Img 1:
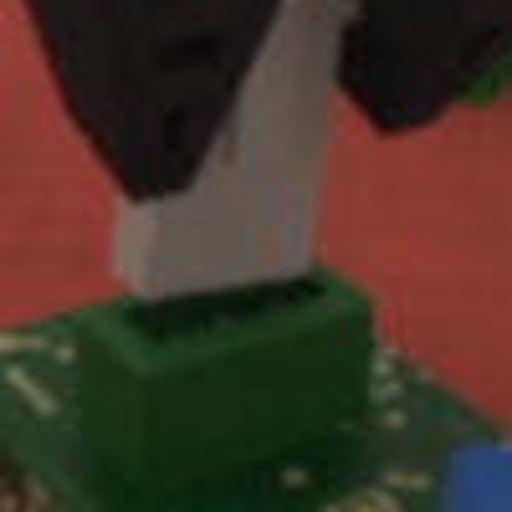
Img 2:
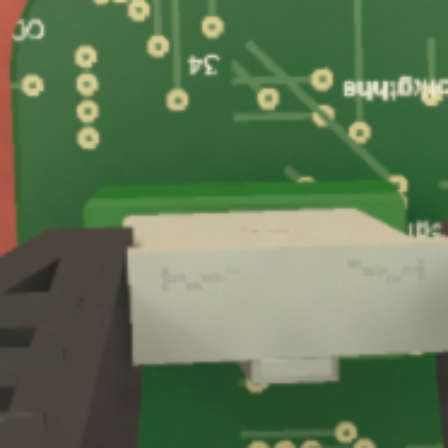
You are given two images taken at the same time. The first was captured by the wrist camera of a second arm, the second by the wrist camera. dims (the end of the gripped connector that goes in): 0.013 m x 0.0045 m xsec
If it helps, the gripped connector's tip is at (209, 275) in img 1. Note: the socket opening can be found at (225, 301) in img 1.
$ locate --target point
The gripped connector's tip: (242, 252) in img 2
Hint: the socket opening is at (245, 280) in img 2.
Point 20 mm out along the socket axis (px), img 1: (227, 16)
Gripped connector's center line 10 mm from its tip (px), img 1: (227, 133)
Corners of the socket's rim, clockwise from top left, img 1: (114, 311), (288, 259), (334, 292), (157, 347)
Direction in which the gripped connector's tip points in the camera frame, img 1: [-0.09, 0.96, 0.25]
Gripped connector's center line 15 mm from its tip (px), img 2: (279, 287)
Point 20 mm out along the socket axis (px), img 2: (237, 340)
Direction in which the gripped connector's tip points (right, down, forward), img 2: [-0.12, -0.13, 0.98]
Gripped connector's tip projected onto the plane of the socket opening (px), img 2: (243, 249)
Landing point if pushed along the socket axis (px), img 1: (209, 291)
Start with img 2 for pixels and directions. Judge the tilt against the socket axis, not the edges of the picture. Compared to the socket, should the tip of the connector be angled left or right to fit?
Right.
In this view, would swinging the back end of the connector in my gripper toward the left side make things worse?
No
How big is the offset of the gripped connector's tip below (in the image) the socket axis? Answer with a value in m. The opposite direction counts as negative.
-0.0017
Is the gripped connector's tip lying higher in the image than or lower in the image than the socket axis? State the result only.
Higher
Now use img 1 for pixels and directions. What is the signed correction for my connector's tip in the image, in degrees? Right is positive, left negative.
6°
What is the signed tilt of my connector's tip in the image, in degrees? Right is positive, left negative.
-6°
